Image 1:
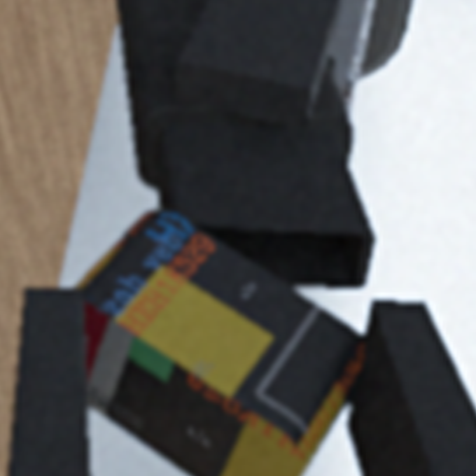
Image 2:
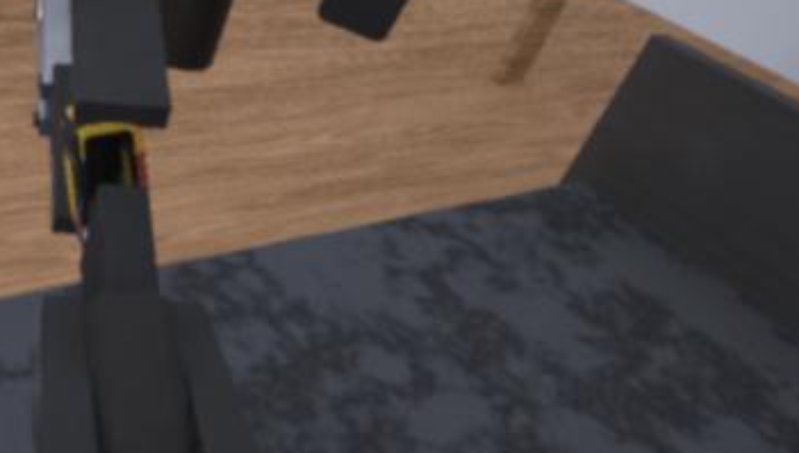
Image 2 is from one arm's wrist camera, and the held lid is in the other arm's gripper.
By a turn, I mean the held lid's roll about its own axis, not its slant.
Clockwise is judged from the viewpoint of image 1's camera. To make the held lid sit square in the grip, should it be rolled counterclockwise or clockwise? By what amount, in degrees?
Counterclockwise, 10°
